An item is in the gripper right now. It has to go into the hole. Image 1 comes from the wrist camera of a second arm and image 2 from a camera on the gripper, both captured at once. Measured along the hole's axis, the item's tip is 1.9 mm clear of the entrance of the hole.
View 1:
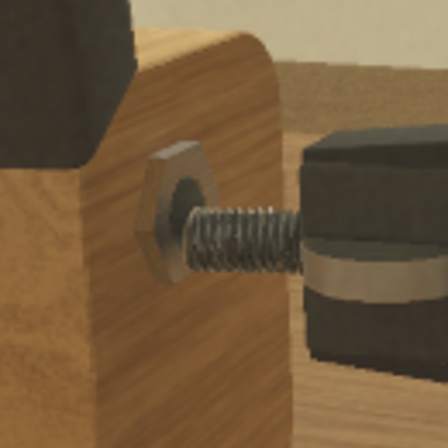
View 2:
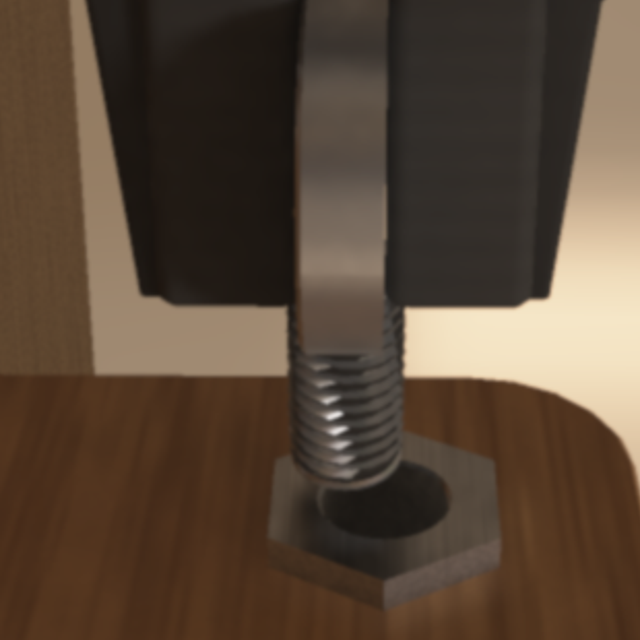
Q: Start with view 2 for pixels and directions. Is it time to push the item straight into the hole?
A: No. Tilt the item's back end 6 deg away from the viewer, pivoting on its tip. Move the item 2.7 mm to the right and 2.4 mm toward the viewer. Then guide it straight in.
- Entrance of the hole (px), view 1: (187, 211)
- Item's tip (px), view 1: (194, 239)
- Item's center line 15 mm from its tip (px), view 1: (315, 242)
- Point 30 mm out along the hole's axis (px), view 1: (421, 225)
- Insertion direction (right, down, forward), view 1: [-0.98, -0.04, 0.22]
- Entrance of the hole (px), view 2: (384, 497)
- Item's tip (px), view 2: (346, 454)
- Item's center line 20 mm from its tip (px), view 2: (346, 214)
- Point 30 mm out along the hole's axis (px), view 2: (388, 96)
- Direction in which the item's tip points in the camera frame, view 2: [-0.03, 0.83, 0.56]
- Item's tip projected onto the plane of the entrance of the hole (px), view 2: (346, 476)
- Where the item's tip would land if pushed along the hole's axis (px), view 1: (179, 238)
